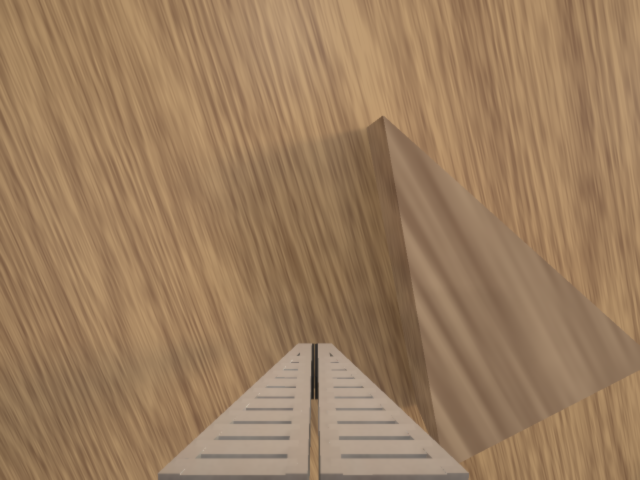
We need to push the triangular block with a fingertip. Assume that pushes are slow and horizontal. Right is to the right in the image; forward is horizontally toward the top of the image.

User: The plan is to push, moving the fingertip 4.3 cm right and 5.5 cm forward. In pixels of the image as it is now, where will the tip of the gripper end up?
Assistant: (466, 171)

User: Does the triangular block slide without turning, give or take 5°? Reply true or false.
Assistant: false

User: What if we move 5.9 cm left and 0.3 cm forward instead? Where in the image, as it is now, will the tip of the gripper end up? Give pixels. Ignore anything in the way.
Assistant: (119, 344)

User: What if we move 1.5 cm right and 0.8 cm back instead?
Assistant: (362, 377)
